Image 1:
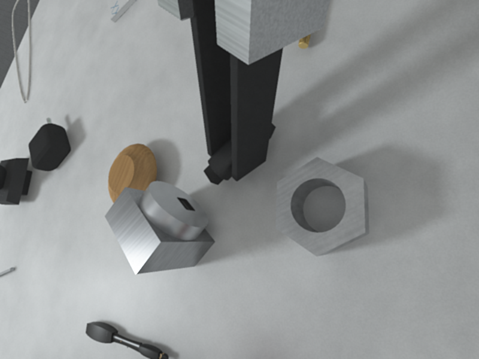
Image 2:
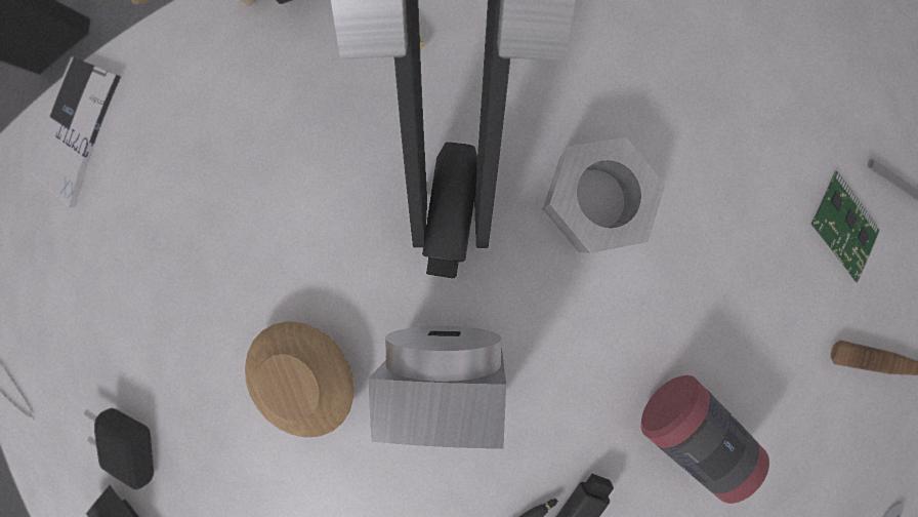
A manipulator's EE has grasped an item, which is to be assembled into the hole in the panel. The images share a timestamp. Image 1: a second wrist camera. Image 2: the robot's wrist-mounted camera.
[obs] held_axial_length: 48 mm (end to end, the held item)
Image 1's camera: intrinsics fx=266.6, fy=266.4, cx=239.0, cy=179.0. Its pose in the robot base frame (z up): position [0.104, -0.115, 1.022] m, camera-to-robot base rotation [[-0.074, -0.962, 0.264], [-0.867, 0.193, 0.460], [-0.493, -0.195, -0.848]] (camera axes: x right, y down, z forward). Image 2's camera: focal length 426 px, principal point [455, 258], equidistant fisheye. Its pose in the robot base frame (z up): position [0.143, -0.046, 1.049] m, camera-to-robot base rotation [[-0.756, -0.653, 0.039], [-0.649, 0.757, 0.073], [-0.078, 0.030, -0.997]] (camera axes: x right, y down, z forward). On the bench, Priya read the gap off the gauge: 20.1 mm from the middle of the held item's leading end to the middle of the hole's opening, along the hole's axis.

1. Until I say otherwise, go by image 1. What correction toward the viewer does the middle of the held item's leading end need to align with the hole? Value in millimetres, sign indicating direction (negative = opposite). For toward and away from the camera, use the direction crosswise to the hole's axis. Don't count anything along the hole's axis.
6.0
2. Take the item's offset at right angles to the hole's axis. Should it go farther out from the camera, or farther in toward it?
Farther in toward the camera, 6.0 mm.
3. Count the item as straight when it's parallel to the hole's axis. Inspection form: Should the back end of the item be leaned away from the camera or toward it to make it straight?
The back end should be leaned 5° away from the camera.
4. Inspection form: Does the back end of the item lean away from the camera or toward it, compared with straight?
The back end leans 5° toward the camera.
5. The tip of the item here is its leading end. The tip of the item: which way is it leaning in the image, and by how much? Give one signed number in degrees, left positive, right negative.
6°
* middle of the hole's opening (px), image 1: [186, 204]
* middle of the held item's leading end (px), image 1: [210, 178]
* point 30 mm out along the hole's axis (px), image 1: [216, 164]
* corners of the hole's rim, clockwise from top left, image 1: [176, 197], [186, 199], [195, 210], [186, 209]
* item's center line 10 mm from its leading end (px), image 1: [221, 166]
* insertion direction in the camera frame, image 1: [-0.61, 0.77, 0.18]
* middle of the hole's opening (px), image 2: [444, 333]
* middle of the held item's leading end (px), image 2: [441, 275]
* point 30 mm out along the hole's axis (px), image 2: [445, 248]
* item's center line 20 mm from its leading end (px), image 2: [449, 221]
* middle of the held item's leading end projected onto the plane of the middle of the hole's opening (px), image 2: [441, 330]
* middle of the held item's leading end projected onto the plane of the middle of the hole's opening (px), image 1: [191, 203]
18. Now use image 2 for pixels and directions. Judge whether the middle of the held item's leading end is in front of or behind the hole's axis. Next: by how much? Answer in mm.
behind, 6.3 mm
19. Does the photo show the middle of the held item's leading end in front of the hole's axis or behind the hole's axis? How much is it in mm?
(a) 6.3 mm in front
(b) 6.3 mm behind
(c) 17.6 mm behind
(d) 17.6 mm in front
b
